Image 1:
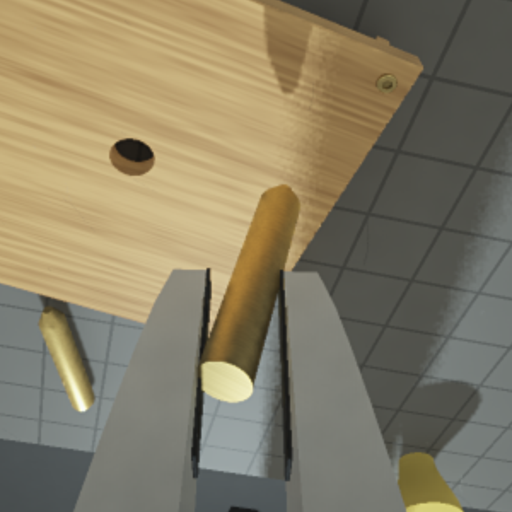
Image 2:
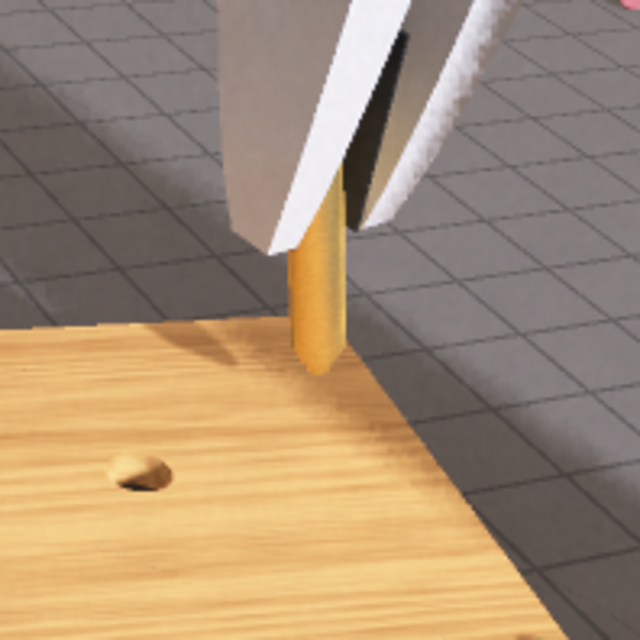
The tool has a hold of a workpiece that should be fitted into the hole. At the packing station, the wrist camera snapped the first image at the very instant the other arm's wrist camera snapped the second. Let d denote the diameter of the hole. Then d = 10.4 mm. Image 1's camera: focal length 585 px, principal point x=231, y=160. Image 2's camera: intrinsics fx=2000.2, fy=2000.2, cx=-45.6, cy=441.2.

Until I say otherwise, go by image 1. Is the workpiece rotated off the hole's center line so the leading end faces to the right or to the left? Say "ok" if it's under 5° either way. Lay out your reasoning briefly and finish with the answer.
Leading end at x=284, y=190
30 mm back along its center line: x=253, y=288
If it were straight, that would be at x=291, y=298
The difference has a component of 38.9 px to the left
At about 5.82 px/mm, that's 38.9 / 5.82 = 6.7 mm
Its rear end leans asin(6.7 / 30) = 13° that way, so its leading end points to the right
So: right
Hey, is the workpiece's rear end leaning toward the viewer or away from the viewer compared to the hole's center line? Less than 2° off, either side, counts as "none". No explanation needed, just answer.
none
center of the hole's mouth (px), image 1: x=132, y=157
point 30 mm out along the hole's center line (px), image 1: x=104, y=250
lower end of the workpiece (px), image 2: x=319, y=369
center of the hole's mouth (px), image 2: x=139, y=472
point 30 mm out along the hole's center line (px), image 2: x=165, y=300
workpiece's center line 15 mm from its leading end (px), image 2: x=316, y=290
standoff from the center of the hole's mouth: 9.4 mm
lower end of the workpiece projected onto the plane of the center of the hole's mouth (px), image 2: x=309, y=419
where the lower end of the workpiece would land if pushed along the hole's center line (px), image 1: x=282, y=164
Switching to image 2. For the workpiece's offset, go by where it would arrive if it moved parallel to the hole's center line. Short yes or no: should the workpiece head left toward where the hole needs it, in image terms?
Yes
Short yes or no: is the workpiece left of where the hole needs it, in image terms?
No
